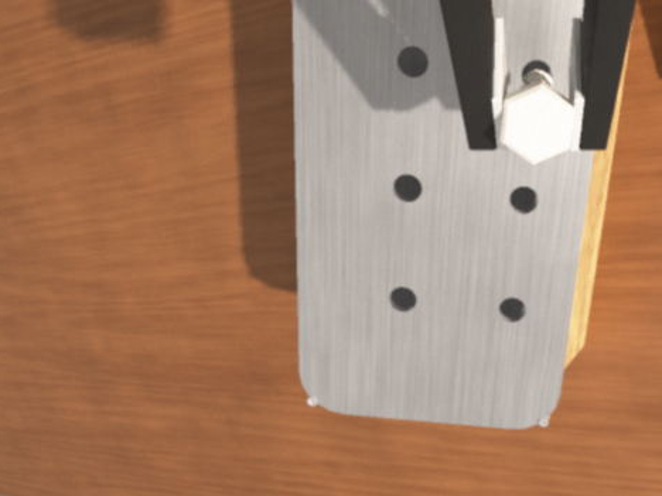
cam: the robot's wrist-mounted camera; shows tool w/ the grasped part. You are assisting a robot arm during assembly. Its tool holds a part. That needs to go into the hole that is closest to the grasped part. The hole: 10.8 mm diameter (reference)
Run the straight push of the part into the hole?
Yes. It's lined up and straight, so slide it straight in.
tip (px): x=536, y=85
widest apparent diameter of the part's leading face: 31 px
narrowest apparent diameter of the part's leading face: 30 px
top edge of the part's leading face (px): x=536, y=69
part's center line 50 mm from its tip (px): x=537, y=111
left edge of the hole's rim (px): x=521, y=75
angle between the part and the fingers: 40.7°
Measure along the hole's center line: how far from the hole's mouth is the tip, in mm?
Unclear from nearly end-on: roughly 18 to 44 mm. A side view would settle it.
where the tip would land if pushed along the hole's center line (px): x=536, y=75
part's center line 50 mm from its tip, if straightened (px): x=536, y=111
